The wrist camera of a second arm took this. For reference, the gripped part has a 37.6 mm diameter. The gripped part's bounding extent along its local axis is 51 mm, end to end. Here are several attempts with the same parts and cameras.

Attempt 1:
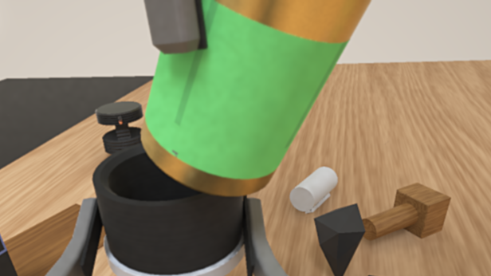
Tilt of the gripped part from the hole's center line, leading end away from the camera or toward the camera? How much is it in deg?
away, 13°
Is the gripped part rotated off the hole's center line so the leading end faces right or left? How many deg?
left, 20°
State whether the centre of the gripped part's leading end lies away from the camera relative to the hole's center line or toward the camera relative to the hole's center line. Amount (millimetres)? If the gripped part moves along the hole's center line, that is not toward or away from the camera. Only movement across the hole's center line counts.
toward, 15 mm
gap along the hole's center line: 10 mm

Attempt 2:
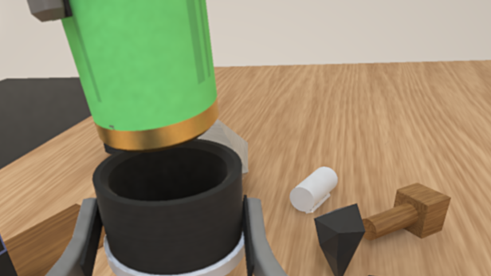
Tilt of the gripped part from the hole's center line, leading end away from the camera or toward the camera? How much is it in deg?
away, 3°
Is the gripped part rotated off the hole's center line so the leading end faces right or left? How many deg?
right, 5°
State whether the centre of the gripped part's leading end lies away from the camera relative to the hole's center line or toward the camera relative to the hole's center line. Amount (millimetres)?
away, 4 mm
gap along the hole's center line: 12 mm

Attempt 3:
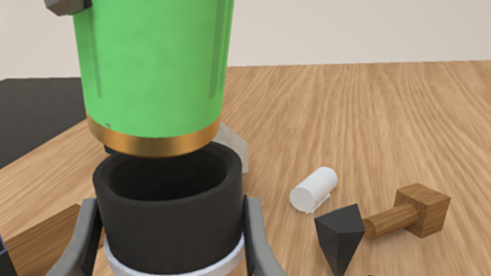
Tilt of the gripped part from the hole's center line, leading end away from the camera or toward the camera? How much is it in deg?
away, 10°
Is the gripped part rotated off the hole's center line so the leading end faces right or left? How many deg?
left, 6°
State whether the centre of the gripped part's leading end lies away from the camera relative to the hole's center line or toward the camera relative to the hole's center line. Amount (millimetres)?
toward, 3 mm
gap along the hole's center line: 15 mm
